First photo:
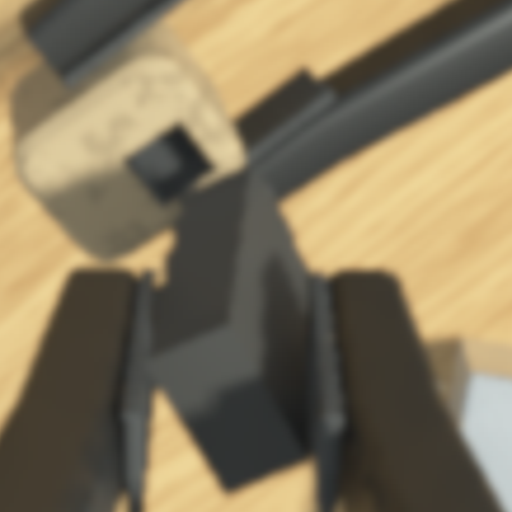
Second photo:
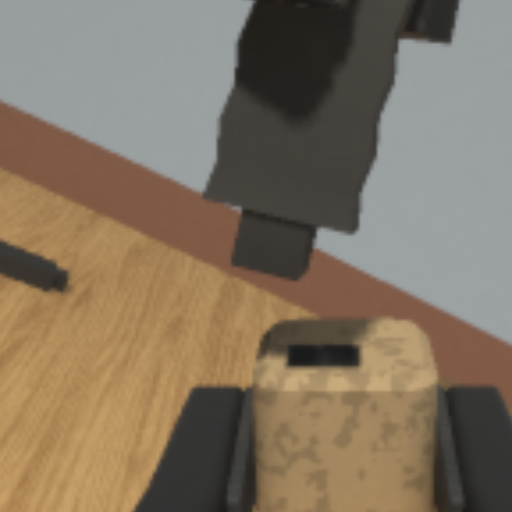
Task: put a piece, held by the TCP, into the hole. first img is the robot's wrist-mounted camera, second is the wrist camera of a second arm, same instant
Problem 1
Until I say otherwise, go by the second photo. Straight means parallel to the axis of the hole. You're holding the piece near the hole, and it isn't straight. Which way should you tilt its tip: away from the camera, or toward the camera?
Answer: away
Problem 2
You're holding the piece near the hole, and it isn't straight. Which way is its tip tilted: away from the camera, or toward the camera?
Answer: toward
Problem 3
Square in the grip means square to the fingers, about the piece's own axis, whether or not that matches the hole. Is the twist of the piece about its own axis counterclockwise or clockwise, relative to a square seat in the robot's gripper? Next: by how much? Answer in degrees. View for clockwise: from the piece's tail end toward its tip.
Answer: counterclockwise, 28 degrees
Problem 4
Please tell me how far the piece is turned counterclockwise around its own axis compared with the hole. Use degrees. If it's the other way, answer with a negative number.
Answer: -6
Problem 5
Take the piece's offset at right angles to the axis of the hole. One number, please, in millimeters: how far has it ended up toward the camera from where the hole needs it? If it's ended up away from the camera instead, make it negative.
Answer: +5.8 mm
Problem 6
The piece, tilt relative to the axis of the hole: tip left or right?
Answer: left
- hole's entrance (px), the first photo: (171, 164)
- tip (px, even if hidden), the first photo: (251, 219)
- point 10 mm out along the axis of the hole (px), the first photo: (181, 198)
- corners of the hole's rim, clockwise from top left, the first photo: (123, 159), (179, 120), (218, 169), (162, 206)
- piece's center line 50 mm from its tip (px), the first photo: (227, 412)
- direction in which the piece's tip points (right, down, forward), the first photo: [0.06, -0.41, 0.91]
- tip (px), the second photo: (269, 269)
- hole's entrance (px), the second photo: (323, 355)
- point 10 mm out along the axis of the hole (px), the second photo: (323, 282)
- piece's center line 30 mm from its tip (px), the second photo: (325, 31)
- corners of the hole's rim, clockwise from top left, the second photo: (290, 344), (358, 344), (359, 367), (286, 367)
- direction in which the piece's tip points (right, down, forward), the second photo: [-0.23, 0.94, 0.24]
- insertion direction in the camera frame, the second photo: [0.00, 0.93, 0.37]
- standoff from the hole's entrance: 13.3 mm
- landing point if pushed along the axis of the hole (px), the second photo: (271, 371)
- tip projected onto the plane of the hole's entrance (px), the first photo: (234, 172)
